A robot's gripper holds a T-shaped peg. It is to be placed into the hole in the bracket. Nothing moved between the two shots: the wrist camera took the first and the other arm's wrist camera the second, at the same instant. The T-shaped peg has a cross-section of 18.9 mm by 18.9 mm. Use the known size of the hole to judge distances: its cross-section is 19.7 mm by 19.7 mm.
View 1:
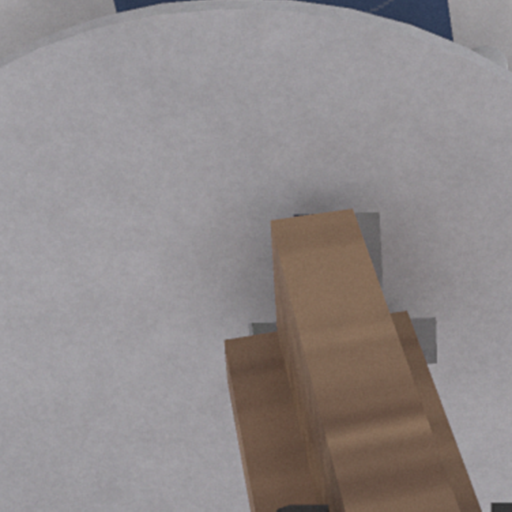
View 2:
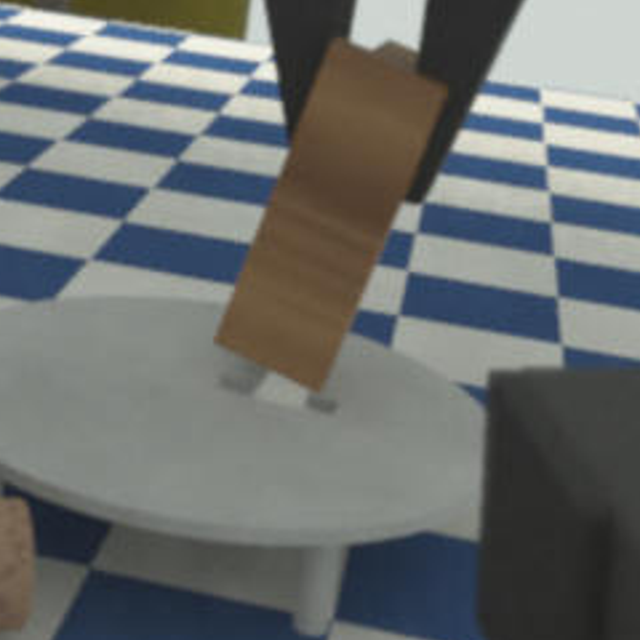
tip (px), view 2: [280, 350]
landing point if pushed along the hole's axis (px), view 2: [277, 372]
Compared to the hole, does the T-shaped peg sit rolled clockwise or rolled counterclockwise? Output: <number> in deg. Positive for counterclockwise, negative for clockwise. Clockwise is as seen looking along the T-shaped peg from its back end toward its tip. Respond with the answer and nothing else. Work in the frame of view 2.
-1
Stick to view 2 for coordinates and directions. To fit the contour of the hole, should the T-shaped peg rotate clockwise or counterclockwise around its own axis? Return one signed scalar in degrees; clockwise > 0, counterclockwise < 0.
-1
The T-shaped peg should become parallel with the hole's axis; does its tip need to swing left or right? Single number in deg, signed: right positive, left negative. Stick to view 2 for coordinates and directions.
13
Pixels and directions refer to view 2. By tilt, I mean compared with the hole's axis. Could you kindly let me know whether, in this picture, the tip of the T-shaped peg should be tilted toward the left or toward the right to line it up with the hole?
The tip should be tilted toward the right.
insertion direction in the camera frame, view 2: [-0.11, 0.96, 0.25]
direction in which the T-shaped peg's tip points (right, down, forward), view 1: [-0.23, -0.42, 0.88]
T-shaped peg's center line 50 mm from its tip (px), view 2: [392, 76]
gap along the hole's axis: 3.9 mm
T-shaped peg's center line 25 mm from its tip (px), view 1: [366, 473]
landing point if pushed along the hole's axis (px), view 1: [317, 268]
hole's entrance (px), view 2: [285, 381]
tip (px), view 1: [315, 292]
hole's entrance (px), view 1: [340, 292]
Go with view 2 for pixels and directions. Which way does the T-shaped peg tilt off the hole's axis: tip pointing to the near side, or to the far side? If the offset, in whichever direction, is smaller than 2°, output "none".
far side
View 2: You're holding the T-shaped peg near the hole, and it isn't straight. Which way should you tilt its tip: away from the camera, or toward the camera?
toward
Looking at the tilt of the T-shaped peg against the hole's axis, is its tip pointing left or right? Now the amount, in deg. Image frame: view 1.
left, 13°
